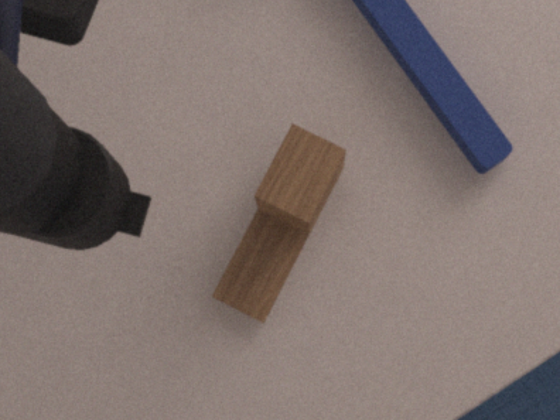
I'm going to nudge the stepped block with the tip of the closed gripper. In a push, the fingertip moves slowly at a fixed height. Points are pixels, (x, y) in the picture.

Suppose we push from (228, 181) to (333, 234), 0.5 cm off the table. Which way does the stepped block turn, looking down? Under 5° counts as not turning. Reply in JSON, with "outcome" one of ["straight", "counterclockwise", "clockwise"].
{"outcome": "counterclockwise"}
